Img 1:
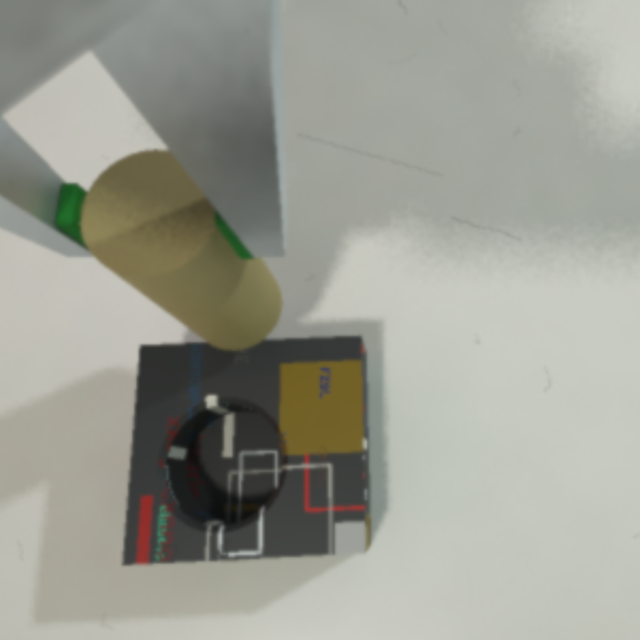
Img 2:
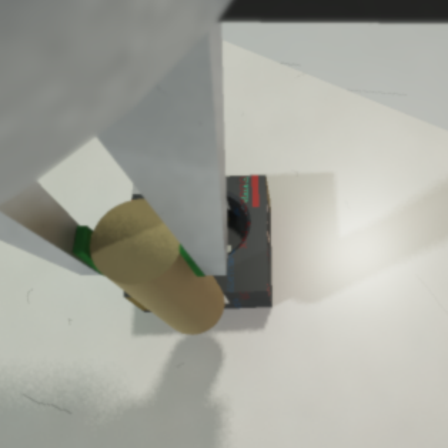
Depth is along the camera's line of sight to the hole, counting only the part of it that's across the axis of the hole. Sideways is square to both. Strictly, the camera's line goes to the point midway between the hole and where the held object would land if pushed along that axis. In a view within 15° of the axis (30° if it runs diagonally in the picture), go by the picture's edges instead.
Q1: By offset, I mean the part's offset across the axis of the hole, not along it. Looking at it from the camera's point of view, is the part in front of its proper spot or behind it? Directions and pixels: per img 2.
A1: front

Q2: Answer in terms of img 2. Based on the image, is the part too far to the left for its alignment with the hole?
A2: Yes

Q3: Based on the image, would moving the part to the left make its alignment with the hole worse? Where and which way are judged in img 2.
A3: Yes

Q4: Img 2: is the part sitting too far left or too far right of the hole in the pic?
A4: too far left
